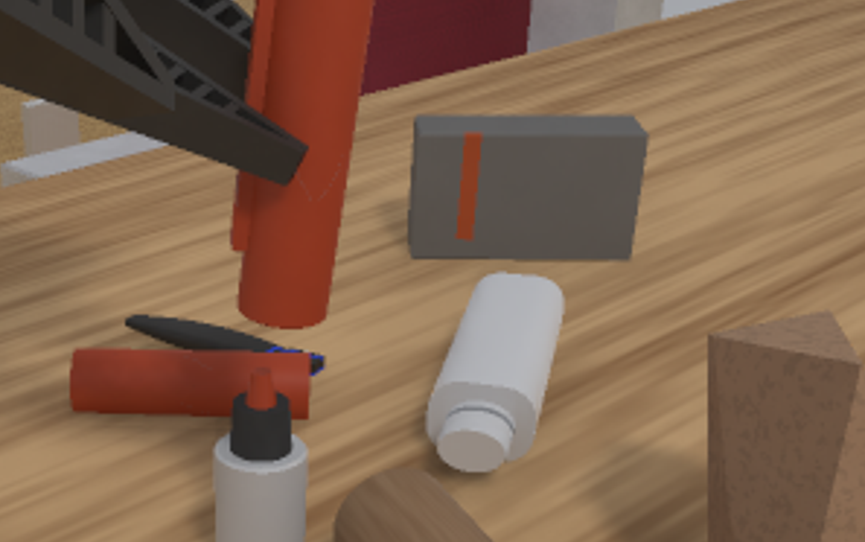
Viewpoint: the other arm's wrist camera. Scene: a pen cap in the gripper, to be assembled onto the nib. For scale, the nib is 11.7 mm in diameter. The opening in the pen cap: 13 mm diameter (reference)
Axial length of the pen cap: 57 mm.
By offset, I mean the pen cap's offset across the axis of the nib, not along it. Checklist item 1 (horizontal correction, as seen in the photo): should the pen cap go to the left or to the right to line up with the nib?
Left

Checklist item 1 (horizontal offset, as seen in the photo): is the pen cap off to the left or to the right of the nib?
Right
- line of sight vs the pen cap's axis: 66°

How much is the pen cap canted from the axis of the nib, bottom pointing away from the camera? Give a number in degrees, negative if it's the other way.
2

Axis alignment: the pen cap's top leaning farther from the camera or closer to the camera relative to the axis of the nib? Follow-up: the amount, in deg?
2° closer
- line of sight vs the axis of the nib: 65°
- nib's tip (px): (261, 371)
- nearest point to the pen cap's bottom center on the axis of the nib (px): (262, 306)
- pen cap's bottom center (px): (281, 310)

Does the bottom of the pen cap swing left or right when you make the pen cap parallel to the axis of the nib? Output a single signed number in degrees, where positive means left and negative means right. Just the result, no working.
-6

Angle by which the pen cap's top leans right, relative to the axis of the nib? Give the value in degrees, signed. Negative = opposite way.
6
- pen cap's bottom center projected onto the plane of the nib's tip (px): (280, 375)
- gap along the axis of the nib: 12.7 mm
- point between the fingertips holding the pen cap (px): (318, 146)

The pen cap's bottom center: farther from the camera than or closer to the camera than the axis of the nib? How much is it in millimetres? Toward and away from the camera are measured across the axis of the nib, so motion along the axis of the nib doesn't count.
1.8 mm closer
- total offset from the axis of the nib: 3.8 mm
